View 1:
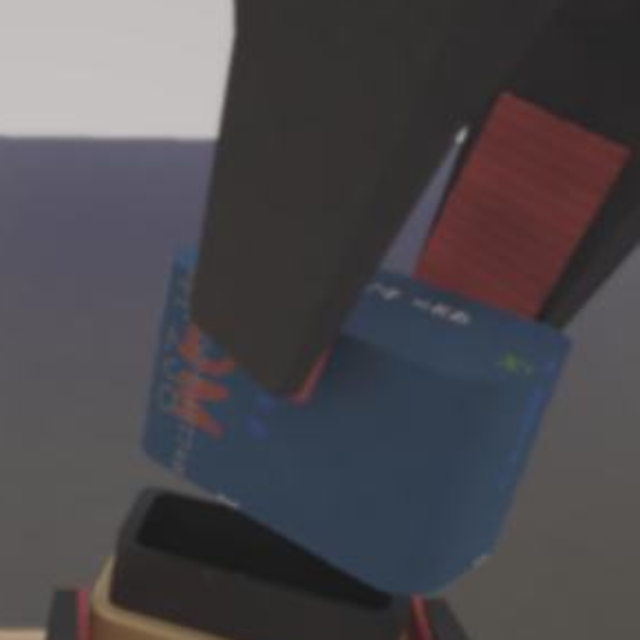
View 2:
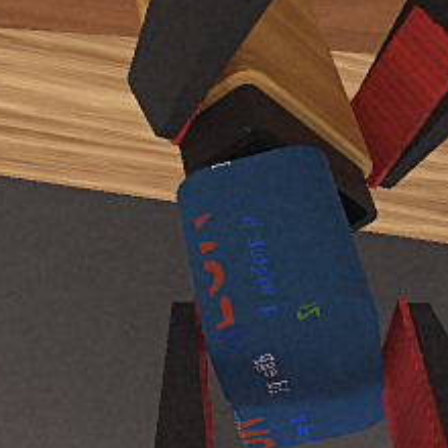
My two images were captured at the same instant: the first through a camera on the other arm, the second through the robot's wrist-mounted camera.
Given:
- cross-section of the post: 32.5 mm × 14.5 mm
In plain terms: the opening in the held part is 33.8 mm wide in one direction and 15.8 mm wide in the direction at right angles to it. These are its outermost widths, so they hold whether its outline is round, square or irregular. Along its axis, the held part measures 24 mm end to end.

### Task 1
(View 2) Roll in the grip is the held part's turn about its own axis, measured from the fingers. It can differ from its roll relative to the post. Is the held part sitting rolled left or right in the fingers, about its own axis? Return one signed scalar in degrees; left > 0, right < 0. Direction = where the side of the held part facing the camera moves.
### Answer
15.0

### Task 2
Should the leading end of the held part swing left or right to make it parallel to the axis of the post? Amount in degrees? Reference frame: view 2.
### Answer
0.0°

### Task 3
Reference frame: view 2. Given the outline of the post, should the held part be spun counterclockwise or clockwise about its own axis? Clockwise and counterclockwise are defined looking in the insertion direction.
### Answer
counterclockwise

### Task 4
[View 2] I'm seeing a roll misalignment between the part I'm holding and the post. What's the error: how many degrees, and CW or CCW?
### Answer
28.5° CW
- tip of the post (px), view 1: [265, 547]
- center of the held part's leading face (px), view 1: [307, 490]
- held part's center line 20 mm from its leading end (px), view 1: [350, 327]
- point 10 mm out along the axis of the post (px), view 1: [284, 473]
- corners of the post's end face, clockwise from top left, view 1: [144, 483], [414, 552], [409, 624], [112, 543]
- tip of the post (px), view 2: [286, 198]
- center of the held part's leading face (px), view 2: [265, 237]
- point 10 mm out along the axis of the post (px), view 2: [301, 252]
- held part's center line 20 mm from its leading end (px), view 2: [297, 359]
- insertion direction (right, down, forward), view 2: [-0.11, -0.77, 0.63]
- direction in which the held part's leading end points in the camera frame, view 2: [-0.11, -0.77, 0.63]
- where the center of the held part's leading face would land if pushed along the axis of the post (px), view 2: [255, 202]
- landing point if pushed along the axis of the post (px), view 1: [294, 538]

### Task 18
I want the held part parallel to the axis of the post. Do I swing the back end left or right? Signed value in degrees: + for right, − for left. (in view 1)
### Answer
0.0

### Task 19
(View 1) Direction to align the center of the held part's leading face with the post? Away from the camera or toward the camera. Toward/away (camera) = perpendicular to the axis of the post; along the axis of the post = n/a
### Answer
toward
